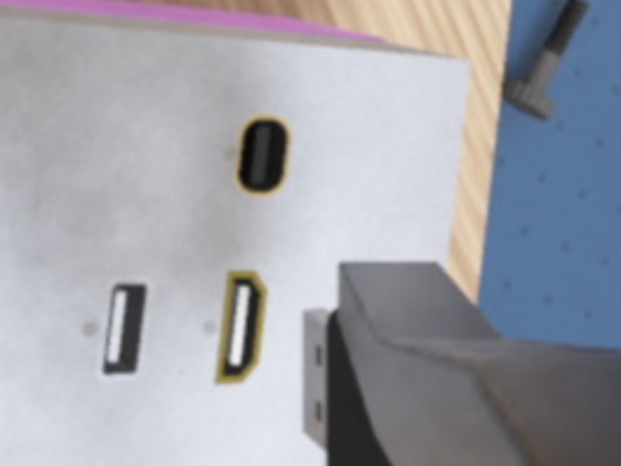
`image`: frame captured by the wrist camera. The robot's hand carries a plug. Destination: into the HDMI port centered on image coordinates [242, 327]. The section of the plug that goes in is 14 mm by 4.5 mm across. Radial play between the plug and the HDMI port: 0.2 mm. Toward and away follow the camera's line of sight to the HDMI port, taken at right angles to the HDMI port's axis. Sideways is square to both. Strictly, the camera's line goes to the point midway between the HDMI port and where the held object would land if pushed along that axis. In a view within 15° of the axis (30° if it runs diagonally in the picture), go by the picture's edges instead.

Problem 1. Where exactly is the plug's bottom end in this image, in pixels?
(319, 367)

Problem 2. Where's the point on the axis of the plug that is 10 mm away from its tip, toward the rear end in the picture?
(361, 399)

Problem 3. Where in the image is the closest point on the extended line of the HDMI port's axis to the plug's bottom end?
(381, 432)

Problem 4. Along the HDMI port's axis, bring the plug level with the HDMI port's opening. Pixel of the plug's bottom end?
(189, 272)

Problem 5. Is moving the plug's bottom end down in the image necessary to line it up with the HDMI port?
Yes

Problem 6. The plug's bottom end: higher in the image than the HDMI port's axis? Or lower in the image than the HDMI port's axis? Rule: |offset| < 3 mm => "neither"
neither

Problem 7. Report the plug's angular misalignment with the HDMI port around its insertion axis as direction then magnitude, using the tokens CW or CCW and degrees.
CCW 7

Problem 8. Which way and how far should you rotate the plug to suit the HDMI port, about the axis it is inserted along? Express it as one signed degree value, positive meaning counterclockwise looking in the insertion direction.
-7°

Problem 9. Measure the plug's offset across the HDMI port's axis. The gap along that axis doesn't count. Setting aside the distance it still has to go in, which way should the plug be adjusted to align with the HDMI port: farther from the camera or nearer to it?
Farther

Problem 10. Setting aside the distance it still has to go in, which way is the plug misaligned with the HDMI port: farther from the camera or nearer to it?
Nearer

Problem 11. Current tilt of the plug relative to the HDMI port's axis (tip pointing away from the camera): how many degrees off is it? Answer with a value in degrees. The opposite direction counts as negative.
+2
